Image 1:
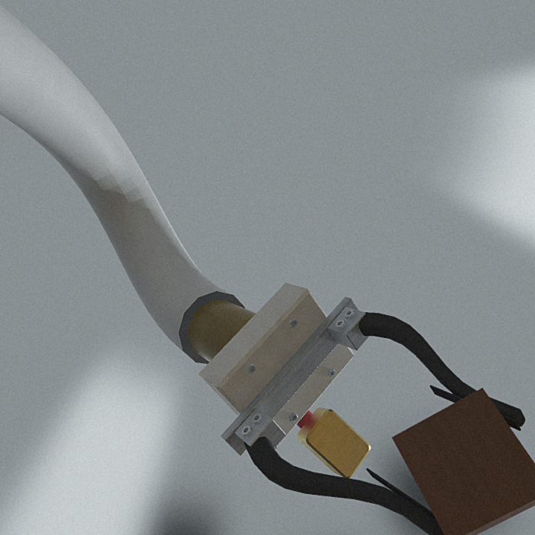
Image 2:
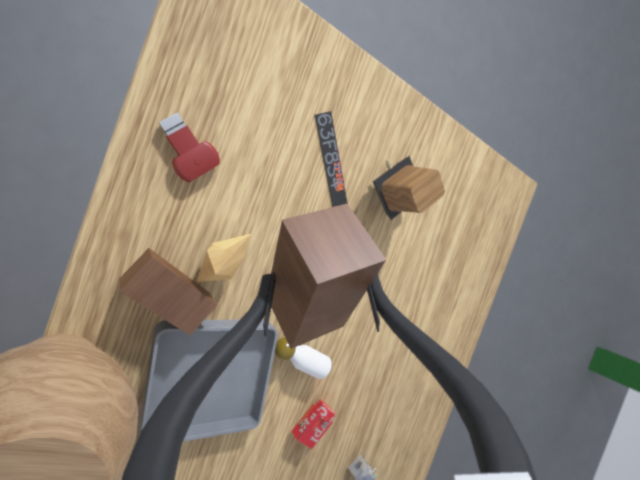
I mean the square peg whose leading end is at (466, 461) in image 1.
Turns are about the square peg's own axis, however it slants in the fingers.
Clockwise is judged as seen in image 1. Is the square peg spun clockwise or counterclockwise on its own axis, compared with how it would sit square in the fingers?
clockwise
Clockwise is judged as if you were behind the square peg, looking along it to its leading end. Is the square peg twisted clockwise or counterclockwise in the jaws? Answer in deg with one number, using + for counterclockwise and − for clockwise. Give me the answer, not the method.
26.0
